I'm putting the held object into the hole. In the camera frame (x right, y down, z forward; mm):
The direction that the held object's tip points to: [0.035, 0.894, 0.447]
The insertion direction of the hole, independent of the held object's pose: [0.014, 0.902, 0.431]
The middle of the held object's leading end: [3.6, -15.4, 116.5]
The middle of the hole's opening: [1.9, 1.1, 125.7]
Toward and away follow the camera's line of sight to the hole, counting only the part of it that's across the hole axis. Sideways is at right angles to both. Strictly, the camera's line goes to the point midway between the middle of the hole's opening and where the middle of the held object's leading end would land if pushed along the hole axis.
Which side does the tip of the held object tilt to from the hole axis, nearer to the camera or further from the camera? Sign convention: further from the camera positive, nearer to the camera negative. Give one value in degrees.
1
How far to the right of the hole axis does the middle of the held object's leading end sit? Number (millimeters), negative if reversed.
2
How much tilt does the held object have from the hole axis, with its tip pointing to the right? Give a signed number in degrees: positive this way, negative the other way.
1
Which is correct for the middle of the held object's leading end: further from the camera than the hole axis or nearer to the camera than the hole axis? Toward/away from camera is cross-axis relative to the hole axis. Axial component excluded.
nearer
